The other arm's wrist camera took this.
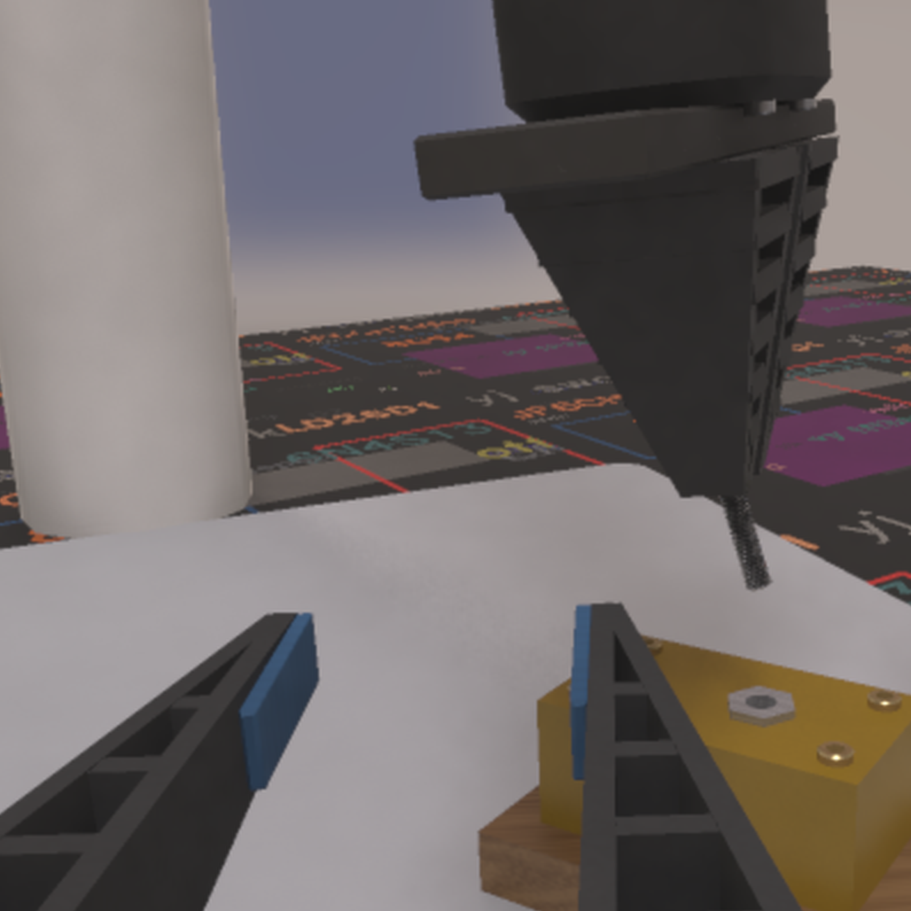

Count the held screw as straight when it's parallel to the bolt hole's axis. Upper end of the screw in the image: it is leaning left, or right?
left
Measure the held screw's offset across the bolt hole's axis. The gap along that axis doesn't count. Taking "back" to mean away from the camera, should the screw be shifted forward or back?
back
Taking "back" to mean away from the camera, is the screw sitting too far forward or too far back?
too far forward
